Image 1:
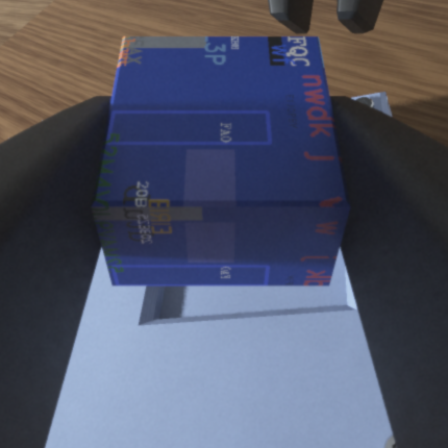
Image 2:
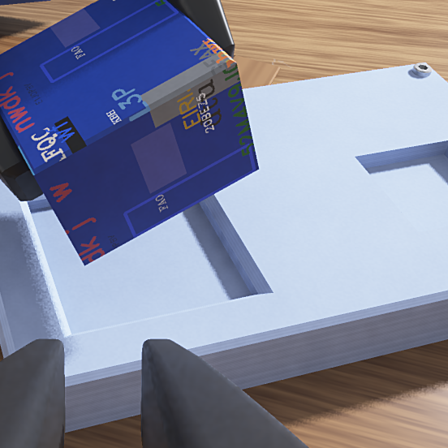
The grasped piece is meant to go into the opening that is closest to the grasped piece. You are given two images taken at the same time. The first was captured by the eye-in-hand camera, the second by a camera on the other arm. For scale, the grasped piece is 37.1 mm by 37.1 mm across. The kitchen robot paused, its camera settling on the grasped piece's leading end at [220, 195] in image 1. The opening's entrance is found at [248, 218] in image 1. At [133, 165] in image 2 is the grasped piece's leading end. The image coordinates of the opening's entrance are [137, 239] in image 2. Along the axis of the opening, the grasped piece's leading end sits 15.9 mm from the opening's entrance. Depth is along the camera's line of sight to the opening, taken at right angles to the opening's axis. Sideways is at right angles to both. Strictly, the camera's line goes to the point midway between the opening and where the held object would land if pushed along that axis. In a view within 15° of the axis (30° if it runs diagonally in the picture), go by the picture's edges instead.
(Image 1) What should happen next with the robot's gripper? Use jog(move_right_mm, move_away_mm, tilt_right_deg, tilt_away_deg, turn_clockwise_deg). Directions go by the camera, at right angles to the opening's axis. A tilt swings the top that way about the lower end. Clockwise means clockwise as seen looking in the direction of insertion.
jog(2.5, 4.6, -17, 12, 5)
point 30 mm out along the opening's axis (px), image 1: [196, 128]
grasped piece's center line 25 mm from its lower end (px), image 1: [220, 109]
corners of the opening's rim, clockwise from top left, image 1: [178, 159], [334, 134], [344, 299], [148, 315]
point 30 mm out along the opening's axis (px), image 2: [147, 121]
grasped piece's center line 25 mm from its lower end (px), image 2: [93, 65]
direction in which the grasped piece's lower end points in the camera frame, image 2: [0.32, 0.57, 0.76]
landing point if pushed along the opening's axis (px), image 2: [128, 222]
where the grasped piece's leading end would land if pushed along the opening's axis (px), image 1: [247, 239]
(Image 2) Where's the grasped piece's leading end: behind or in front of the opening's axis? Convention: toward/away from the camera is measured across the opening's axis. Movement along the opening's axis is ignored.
behind
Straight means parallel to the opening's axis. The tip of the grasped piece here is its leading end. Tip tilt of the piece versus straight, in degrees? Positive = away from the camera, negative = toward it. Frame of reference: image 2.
+6.5°
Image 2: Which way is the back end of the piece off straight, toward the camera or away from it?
Toward the camera, by 6.5°.
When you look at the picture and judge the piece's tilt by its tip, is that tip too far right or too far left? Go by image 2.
The tip is too far right.
